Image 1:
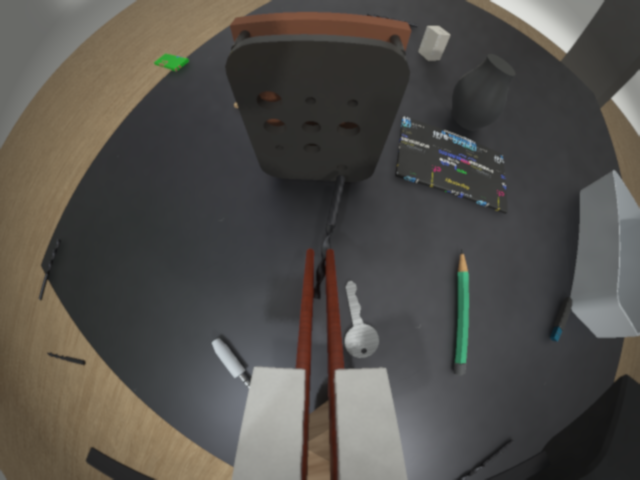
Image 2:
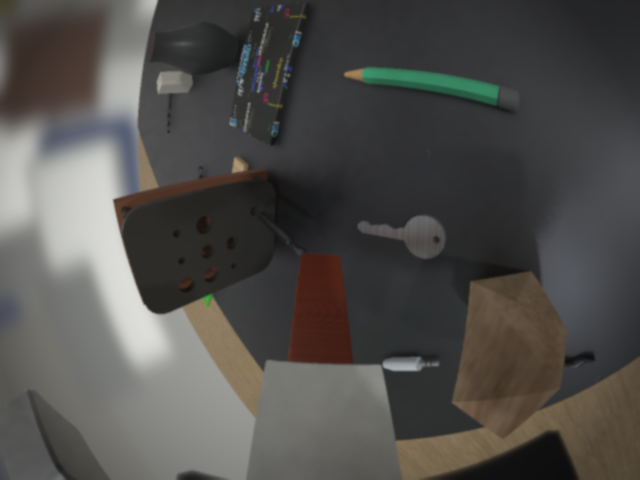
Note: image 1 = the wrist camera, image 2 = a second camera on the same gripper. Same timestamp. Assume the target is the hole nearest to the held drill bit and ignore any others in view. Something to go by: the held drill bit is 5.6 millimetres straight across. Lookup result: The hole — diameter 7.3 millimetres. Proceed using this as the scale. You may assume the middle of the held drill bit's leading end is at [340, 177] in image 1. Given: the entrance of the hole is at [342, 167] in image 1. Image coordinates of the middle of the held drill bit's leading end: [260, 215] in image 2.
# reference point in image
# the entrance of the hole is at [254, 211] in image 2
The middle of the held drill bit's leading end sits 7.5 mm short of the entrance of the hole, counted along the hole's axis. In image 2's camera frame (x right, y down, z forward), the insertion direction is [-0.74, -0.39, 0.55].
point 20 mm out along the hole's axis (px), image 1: [341, 194]
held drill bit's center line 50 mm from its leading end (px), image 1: [325, 250]
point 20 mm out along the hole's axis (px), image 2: [271, 220]
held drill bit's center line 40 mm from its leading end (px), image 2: [296, 247]
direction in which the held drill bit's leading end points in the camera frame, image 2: [-0.68, -0.53, 0.51]
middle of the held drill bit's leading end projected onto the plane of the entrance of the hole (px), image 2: [254, 212]
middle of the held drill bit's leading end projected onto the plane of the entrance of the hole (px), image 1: [341, 167]
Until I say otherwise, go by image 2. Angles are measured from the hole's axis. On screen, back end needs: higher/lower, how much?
Higher, 9°
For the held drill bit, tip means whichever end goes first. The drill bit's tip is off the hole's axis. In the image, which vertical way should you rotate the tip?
Down
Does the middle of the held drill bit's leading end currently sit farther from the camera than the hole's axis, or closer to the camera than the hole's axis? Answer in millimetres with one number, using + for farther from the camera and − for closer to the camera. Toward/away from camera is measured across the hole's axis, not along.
+0.5
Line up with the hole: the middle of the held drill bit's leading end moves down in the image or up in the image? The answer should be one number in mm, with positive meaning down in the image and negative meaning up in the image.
-0.7
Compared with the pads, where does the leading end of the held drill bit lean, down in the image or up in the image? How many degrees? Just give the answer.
up, 11°
